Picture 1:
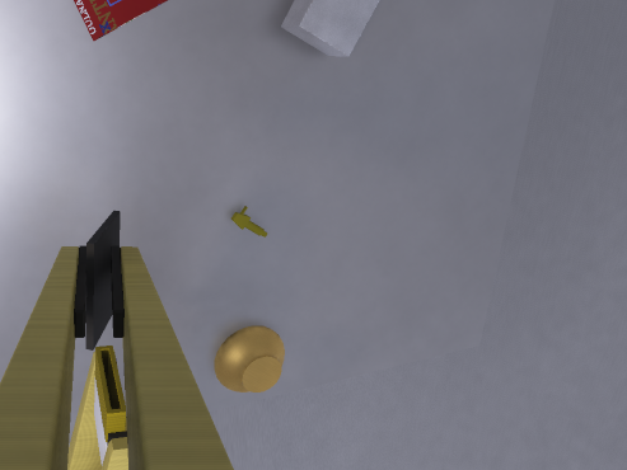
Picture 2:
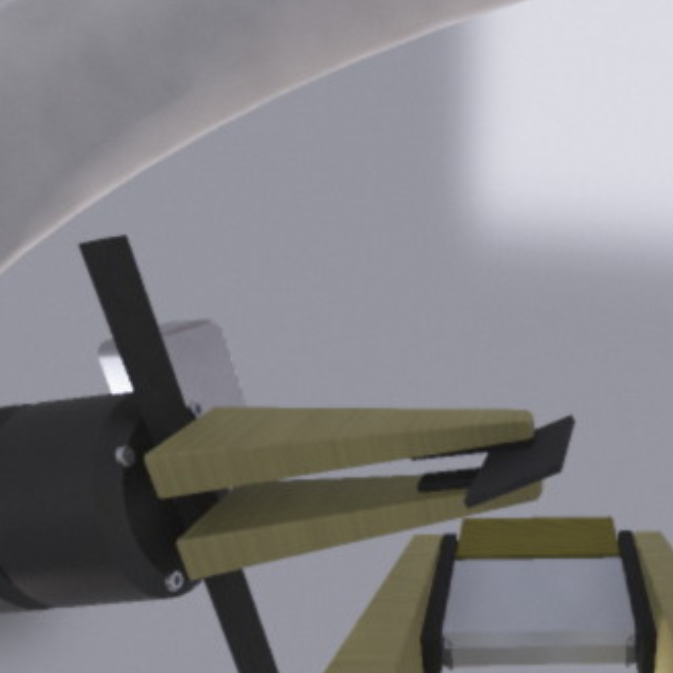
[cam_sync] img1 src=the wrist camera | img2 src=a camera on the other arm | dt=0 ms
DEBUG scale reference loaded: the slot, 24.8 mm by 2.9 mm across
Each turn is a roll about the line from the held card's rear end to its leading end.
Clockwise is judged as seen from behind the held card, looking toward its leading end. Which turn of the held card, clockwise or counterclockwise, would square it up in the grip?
counterclockwise

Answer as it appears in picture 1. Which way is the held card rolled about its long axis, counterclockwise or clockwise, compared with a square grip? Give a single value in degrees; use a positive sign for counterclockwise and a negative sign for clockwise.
-18

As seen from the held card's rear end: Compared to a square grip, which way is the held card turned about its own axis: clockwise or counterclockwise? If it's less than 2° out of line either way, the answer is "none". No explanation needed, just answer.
clockwise
